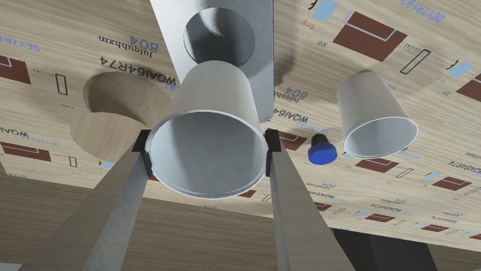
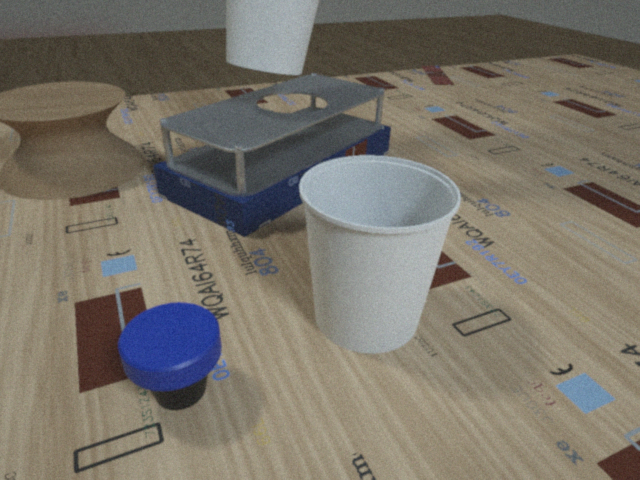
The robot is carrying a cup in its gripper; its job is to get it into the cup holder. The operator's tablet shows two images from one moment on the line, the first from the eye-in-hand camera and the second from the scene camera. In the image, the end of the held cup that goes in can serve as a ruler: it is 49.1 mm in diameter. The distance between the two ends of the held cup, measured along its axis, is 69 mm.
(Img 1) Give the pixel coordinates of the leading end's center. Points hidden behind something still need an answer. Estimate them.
[216, 92]
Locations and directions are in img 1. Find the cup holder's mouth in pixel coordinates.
[219, 42]
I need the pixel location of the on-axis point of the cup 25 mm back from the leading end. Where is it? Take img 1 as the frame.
[214, 112]
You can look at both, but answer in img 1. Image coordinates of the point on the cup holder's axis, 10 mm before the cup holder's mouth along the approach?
[218, 51]
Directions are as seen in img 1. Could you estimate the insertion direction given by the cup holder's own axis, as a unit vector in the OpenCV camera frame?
[0.00, -0.78, 0.62]
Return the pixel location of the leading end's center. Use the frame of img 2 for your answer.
[264, 67]
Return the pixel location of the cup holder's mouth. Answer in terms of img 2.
[292, 101]
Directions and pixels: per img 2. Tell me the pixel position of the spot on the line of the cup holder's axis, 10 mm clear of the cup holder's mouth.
[292, 87]
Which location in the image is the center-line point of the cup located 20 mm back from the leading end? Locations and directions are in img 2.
[268, 34]
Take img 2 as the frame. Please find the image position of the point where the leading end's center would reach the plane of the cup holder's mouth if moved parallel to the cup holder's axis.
[265, 107]
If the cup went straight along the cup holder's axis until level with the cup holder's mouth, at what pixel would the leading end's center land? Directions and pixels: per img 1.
[218, 69]
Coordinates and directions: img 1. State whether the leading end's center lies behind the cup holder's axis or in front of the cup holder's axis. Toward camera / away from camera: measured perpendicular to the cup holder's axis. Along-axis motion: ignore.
behind
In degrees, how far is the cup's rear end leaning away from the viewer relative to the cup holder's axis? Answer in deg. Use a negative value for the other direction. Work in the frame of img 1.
-11.9
